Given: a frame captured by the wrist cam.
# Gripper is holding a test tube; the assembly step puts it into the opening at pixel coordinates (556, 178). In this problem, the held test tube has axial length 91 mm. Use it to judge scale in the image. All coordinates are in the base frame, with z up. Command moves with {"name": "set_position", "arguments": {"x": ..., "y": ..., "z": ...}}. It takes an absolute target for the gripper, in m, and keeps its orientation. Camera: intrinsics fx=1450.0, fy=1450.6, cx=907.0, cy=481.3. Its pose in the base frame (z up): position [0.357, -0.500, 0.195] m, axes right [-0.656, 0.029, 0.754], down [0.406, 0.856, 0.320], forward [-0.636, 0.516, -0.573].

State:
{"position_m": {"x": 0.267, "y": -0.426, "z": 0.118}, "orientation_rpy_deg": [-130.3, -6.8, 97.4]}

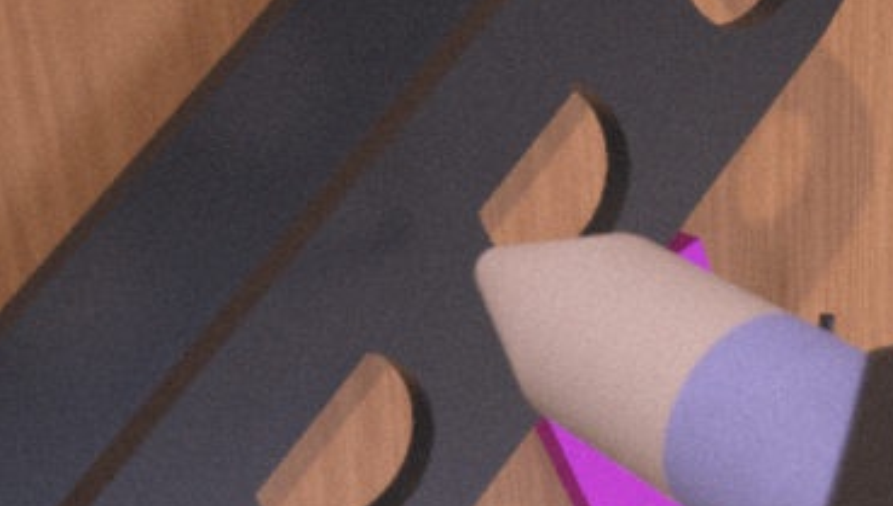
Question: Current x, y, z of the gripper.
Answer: {"x": 0.267, "y": -0.426, "z": 0.118}

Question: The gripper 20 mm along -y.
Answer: {"name": "set_position", "arguments": {"x": 0.267, "y": -0.446, "z": 0.118}}
